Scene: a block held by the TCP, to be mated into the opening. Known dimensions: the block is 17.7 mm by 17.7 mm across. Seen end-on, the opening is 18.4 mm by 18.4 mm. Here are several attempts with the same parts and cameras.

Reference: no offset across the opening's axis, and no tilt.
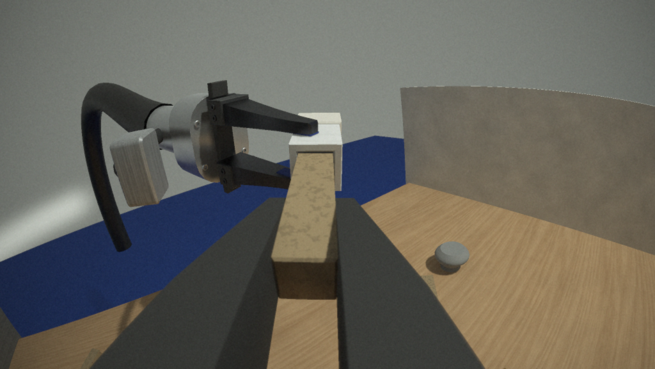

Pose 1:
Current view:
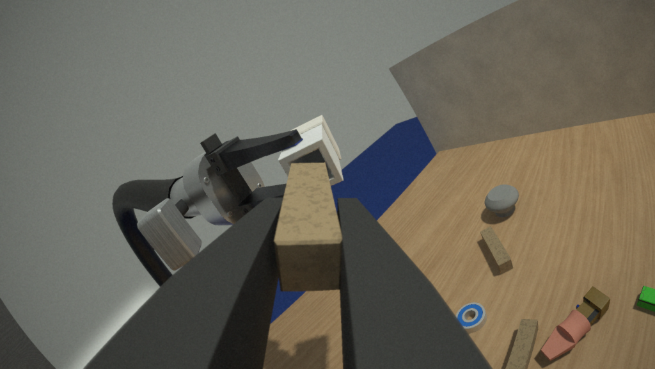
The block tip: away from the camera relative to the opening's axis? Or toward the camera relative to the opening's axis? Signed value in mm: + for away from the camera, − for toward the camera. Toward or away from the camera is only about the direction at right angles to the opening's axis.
1.8
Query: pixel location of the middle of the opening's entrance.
(311, 170)
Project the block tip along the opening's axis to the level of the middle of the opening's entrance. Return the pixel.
(309, 173)

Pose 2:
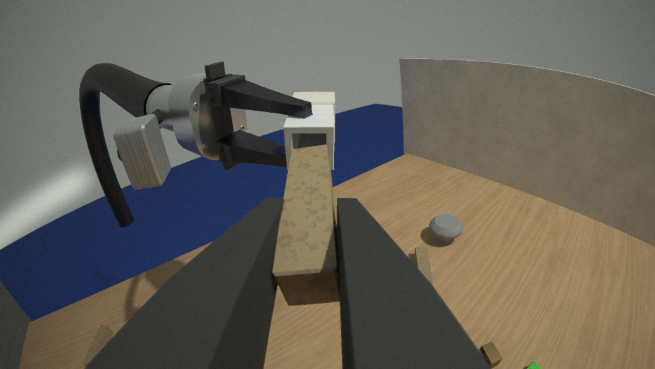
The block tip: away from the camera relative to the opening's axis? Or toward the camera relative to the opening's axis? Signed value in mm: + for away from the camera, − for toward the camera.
0.5
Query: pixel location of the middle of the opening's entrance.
(309, 149)
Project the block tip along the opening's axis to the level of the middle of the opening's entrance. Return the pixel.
(313, 150)

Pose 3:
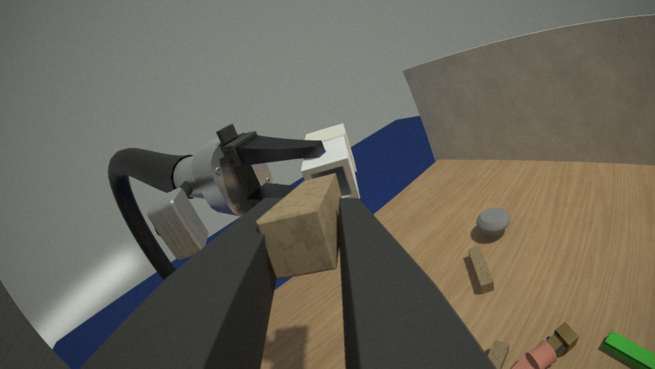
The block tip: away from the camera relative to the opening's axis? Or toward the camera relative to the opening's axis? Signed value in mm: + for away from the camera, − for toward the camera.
-0.5
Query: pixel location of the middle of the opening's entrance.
(331, 185)
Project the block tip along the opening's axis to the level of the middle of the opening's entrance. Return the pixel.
(324, 184)

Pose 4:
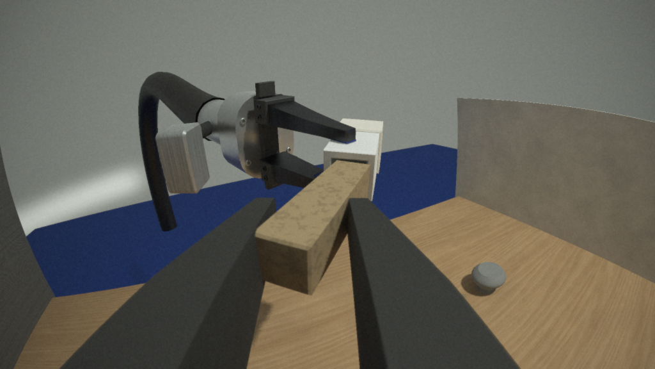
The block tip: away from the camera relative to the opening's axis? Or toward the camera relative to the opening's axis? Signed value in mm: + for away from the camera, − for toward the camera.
-0.7
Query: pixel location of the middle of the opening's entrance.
(348, 176)
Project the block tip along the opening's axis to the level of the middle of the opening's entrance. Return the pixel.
(353, 176)

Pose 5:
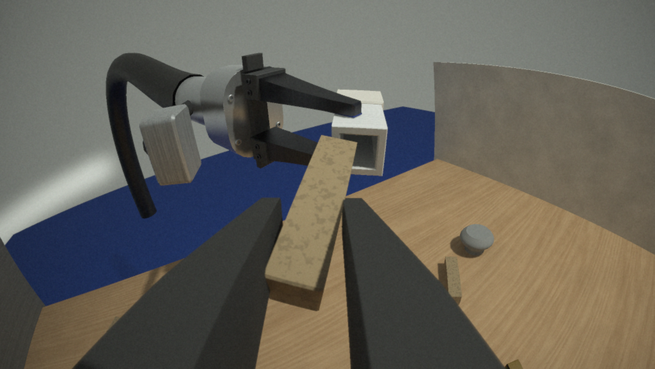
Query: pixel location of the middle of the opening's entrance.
(358, 152)
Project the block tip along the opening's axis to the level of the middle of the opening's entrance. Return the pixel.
(337, 150)

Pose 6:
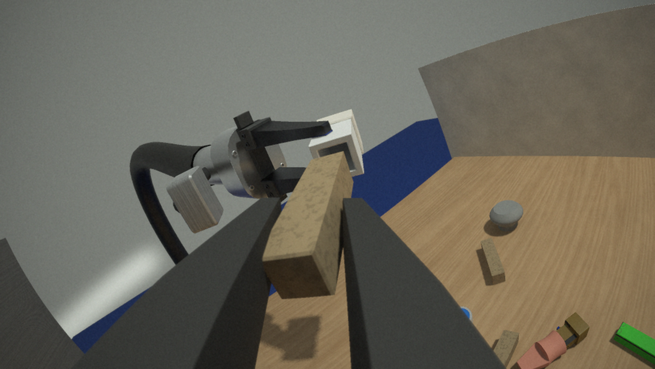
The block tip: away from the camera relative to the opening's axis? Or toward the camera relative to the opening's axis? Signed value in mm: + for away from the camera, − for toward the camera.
-4.2
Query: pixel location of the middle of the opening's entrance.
(336, 160)
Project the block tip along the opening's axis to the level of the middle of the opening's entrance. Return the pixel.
(334, 153)

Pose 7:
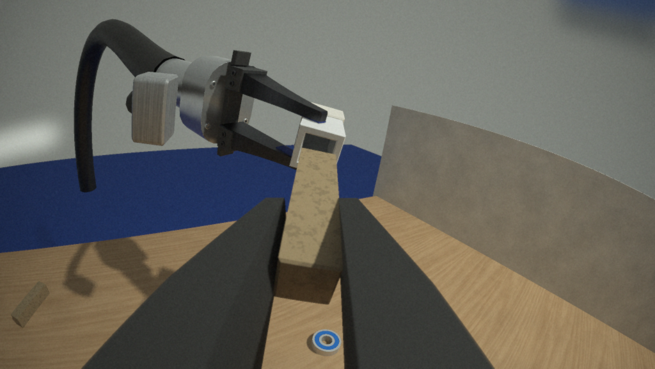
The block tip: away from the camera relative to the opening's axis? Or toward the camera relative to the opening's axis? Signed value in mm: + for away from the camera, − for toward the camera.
0.2
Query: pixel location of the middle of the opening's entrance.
(316, 151)
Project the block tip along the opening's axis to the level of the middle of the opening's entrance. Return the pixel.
(316, 151)
